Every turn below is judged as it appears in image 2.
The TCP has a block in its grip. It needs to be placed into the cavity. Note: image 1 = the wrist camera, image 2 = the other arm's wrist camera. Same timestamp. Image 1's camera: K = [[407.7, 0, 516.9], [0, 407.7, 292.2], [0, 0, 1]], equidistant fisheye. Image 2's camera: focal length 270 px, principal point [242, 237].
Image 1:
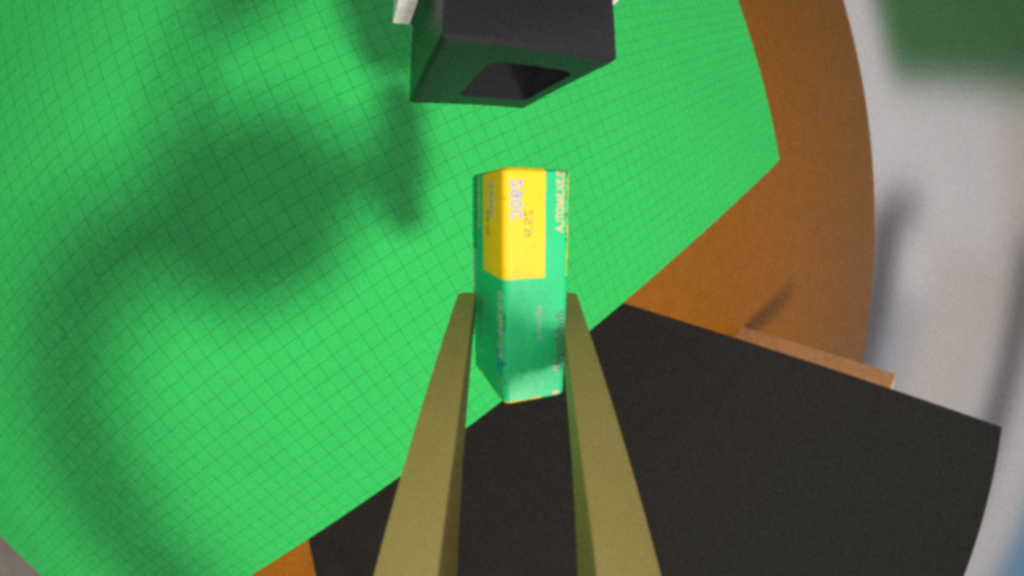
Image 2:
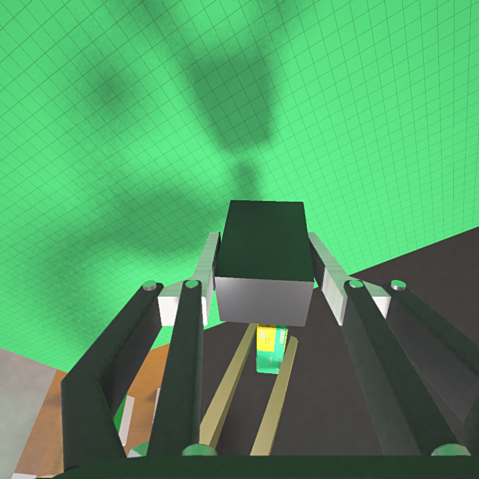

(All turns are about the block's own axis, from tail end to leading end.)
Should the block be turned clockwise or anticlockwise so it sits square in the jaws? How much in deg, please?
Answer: 21.0° clockwise
